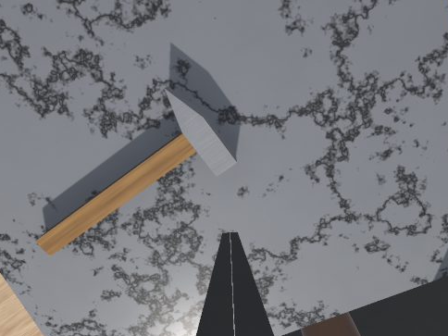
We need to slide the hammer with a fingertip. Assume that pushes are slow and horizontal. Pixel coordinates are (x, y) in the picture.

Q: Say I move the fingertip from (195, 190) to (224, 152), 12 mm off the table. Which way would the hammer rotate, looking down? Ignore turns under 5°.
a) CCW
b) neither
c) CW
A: a
